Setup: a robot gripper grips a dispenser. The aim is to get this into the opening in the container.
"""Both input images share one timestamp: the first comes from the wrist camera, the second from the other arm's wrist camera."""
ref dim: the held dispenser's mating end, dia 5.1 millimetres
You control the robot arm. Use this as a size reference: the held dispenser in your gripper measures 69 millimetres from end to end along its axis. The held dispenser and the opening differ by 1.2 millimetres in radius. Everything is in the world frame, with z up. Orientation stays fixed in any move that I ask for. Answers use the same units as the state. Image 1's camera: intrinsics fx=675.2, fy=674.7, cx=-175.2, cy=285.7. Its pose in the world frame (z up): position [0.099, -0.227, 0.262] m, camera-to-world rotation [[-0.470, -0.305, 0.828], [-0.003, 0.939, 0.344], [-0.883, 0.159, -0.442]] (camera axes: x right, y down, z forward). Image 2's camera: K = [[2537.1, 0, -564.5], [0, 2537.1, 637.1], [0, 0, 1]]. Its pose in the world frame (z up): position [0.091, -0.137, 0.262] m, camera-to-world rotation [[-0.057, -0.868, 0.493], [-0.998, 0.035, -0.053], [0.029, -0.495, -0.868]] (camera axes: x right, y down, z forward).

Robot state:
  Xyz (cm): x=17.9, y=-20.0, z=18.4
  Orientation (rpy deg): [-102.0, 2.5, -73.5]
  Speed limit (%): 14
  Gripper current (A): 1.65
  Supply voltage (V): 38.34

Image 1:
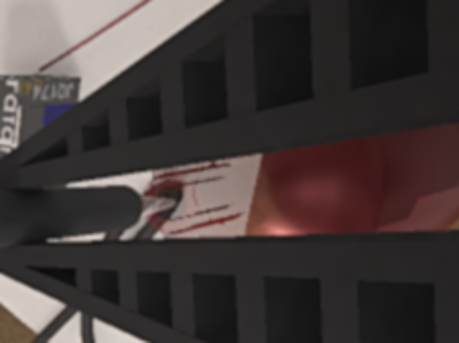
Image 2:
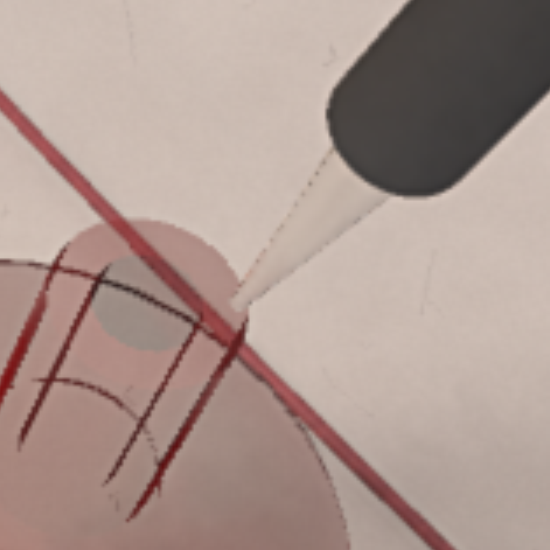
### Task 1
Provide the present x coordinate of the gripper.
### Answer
17.9
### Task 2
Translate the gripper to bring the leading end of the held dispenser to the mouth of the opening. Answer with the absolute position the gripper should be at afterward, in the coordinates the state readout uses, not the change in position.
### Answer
x=18.5, y=-19.8, z=17.6
